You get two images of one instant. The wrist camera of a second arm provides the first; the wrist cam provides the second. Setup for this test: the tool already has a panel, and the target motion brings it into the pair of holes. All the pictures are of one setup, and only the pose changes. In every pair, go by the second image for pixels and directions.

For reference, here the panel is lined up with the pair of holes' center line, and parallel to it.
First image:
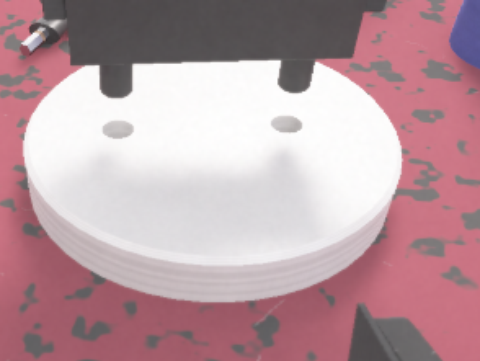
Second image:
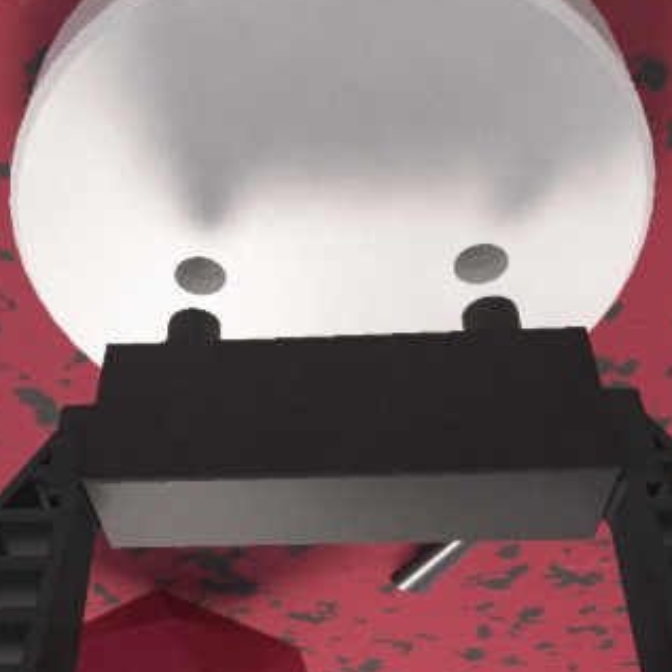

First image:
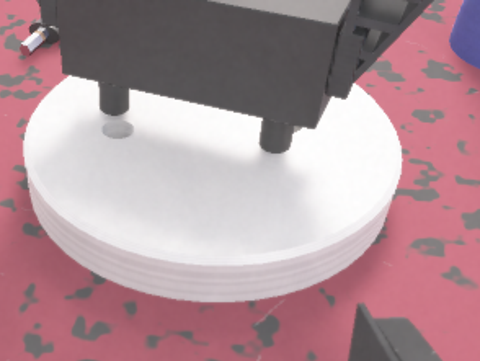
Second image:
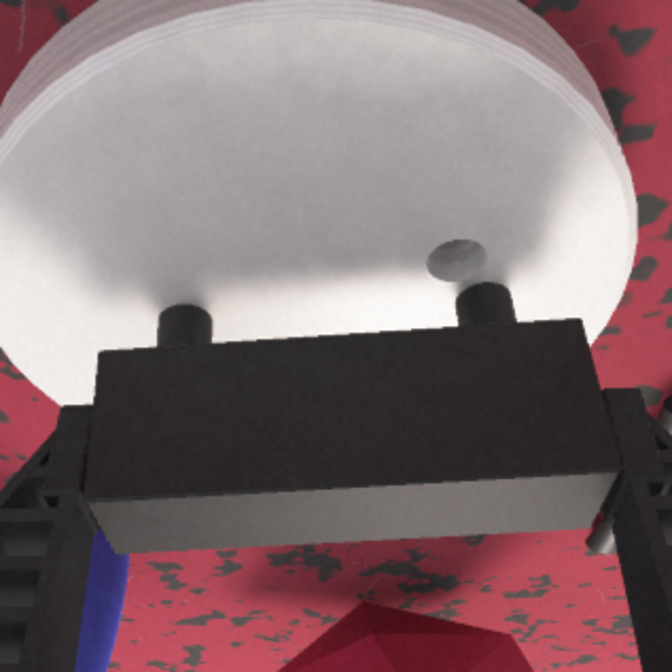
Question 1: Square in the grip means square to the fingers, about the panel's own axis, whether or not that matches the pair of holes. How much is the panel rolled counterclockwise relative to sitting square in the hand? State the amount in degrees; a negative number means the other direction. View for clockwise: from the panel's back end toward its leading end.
0
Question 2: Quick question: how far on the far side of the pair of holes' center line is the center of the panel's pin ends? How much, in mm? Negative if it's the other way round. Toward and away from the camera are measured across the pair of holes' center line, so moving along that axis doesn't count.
-2.2
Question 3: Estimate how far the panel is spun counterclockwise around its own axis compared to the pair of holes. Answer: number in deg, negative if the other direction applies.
-26
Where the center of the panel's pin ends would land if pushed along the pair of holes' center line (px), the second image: [332, 304]

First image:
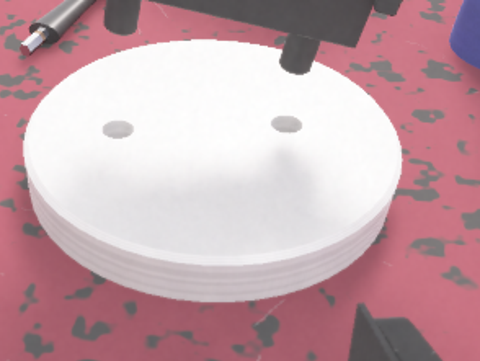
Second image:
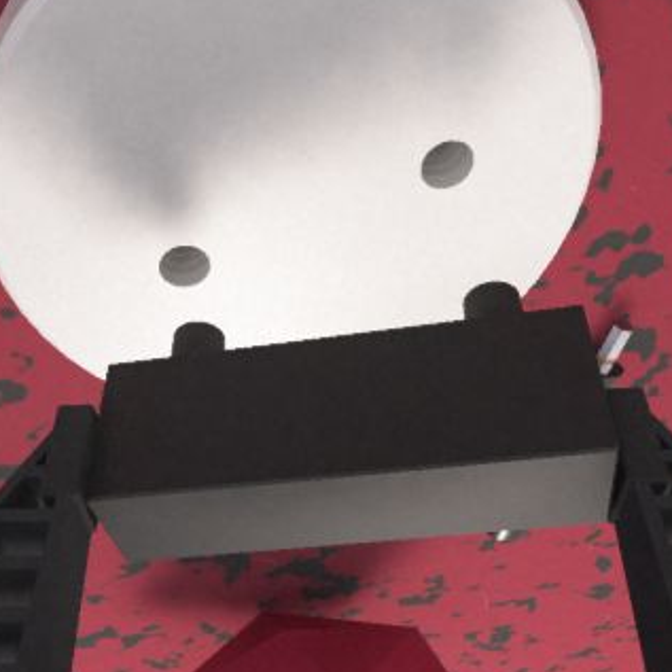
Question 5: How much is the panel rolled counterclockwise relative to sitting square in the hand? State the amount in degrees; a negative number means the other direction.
7
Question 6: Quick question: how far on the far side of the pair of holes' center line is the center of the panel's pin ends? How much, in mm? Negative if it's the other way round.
6.6
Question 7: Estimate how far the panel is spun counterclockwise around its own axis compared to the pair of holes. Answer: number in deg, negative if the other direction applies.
-7
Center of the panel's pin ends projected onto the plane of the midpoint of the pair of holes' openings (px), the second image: [320, 249]

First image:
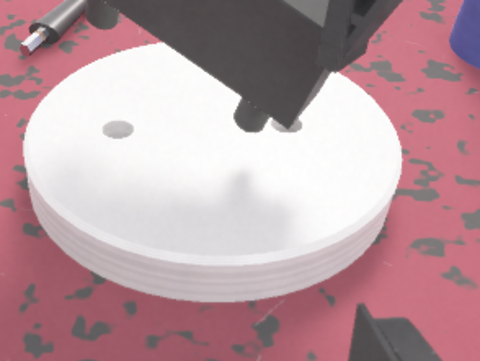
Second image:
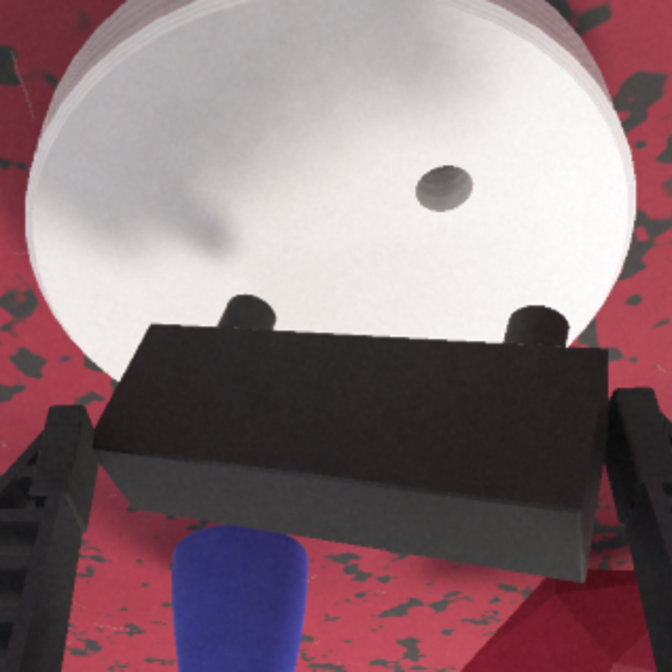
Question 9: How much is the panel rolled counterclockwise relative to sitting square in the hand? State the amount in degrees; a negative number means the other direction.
13
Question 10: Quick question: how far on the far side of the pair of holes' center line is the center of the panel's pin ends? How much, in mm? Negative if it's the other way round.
-5.2
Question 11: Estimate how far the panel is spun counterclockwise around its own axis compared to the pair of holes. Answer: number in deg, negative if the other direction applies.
-34
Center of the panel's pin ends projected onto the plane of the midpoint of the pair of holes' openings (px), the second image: [379, 246]

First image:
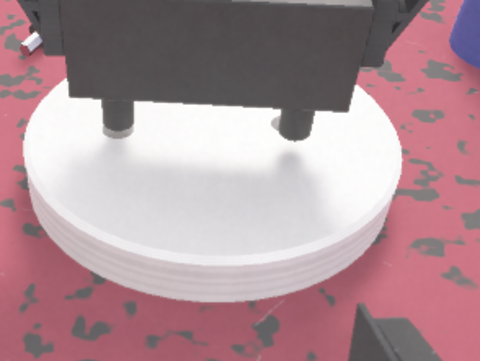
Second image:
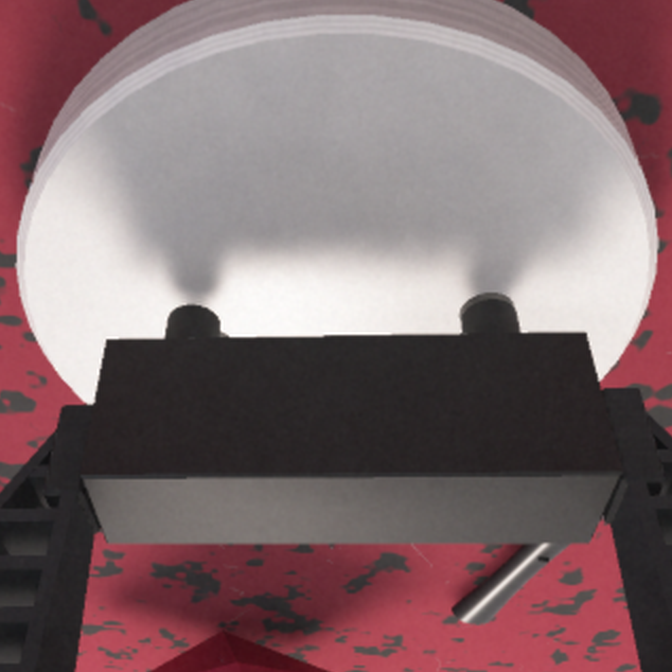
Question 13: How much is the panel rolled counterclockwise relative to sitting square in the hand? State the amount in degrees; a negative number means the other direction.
-2
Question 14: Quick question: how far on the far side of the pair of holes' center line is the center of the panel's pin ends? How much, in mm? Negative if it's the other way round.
-6.3
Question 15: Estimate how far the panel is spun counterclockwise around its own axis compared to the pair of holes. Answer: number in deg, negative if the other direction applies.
-9
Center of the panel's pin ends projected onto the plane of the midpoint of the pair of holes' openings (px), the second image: [339, 302]

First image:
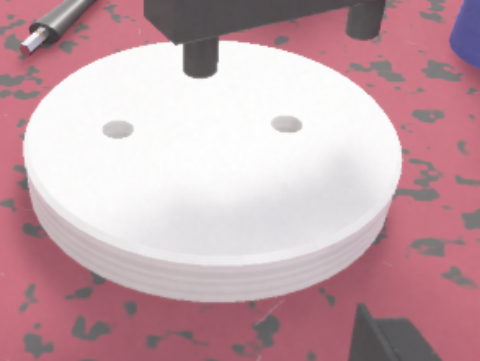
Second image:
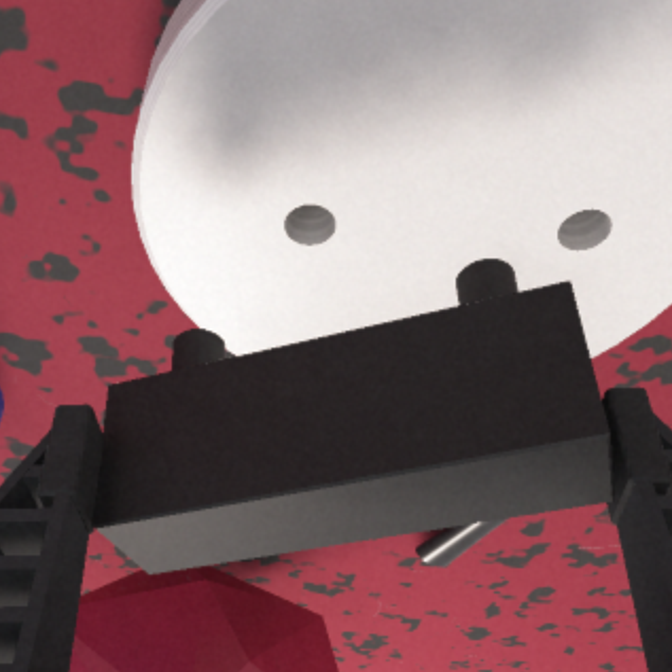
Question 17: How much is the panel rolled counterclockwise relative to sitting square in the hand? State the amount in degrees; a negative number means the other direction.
15
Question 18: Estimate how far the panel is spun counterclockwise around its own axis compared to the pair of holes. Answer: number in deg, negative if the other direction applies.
20
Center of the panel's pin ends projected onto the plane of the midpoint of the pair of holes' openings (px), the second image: [333, 228]
